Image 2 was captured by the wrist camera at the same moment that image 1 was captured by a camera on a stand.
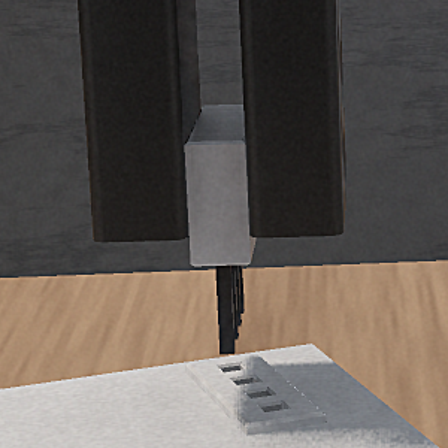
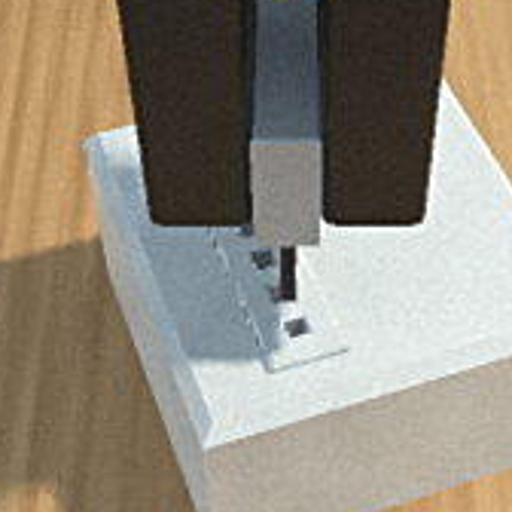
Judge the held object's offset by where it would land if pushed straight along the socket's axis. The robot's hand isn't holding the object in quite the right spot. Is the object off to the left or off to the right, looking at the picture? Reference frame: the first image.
It's off to the left.
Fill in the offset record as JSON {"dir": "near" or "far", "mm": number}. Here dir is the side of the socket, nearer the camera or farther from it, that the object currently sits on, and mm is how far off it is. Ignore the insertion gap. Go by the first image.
{"dir": "far", "mm": 0.9}
